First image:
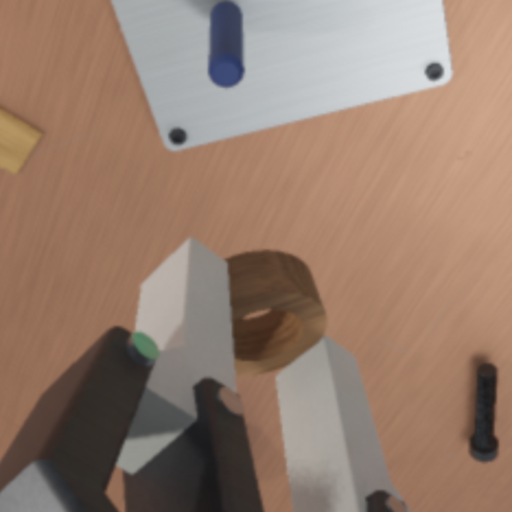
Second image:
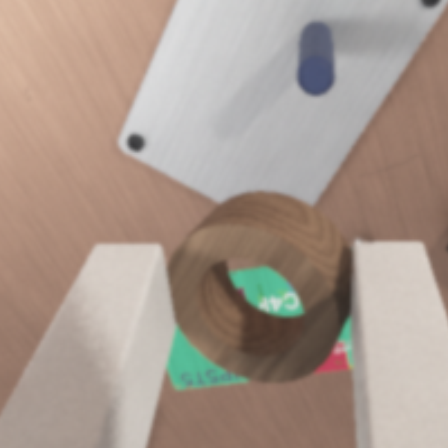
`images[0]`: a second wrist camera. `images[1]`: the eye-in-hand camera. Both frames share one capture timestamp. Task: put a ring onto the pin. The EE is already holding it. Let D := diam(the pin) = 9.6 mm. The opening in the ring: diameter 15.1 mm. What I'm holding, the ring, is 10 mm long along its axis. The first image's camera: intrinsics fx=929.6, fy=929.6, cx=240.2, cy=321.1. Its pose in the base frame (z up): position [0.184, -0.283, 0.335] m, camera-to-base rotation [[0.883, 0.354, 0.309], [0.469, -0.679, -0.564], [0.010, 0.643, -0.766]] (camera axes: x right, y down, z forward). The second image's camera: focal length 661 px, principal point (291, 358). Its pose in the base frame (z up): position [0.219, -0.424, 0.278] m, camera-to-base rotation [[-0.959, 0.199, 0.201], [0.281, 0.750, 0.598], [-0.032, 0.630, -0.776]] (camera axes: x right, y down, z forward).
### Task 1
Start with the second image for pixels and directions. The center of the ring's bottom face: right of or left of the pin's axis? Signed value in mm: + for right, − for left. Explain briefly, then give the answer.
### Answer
Leading end at (276, 271), pin at (316, 78)
Gap along the axis ≈ 87.8 mm
Pushed straight on, it lands at (293, 82)
Its miss has a component of 22.0 px left
Scale that way ≈ 4.09 px/mm
Offset = 22.0 / 4.09 = 5.4 mm
Answer: -5.4
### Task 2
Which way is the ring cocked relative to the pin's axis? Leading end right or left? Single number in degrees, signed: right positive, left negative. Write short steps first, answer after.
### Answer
Leading end at (276, 271)
10 mm back along its center line: (250, 308)
If it were straight, that would be at (272, 311)
The difference has a component of 22.7 px left
At about 7.64 px/mm, that's 22.7 / 7.64 = 3.0 mm
Its rear end leans asin(3.0 / 10) = 17° that way, so its leading end points right
Answer: +17
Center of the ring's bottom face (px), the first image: (249, 293)
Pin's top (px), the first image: (226, 73)
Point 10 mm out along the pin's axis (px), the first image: (226, 91)
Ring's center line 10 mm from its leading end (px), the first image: (262, 334)
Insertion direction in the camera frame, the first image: [-0.01, -0.64, 0.77]
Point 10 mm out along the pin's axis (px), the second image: (315, 91)
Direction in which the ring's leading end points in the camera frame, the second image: [0.33, -0.59, 0.74]
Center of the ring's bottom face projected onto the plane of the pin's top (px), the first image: (243, 84)
